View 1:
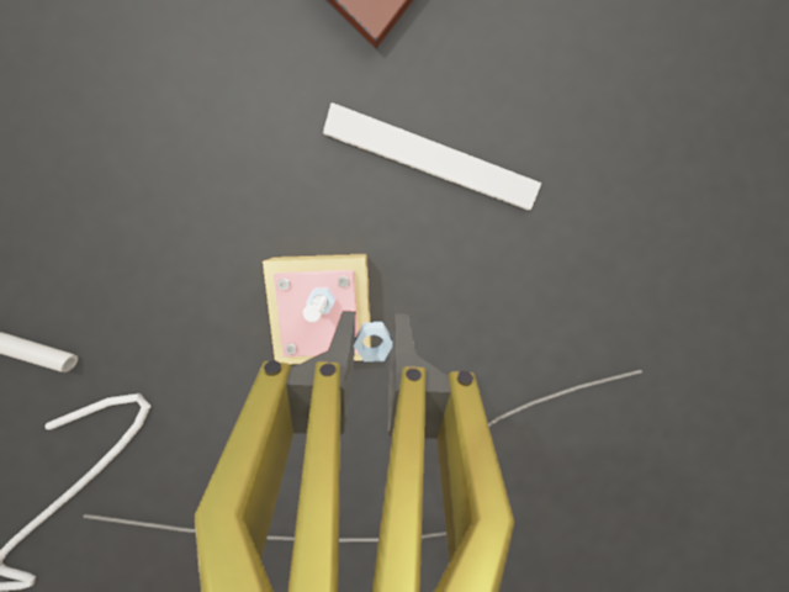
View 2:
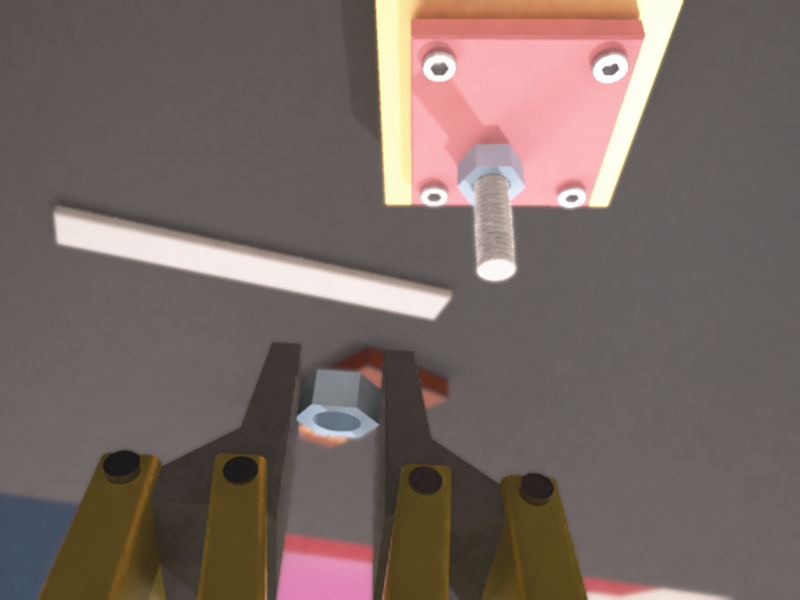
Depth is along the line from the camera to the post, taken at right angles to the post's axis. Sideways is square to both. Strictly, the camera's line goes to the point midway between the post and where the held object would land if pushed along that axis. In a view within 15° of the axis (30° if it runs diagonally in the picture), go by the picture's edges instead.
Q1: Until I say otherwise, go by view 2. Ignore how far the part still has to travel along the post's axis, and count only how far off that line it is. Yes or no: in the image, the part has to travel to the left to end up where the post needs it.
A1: No
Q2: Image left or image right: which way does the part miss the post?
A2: Image left
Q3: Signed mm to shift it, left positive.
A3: -29.1 mm
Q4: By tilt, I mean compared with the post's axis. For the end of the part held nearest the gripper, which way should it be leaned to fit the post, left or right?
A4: right
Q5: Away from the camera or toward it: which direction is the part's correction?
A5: Away from the camera.
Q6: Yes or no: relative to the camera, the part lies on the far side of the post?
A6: No
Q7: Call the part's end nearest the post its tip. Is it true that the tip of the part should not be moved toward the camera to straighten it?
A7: No
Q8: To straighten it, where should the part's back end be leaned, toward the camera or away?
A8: It should be leaned away from the camera.
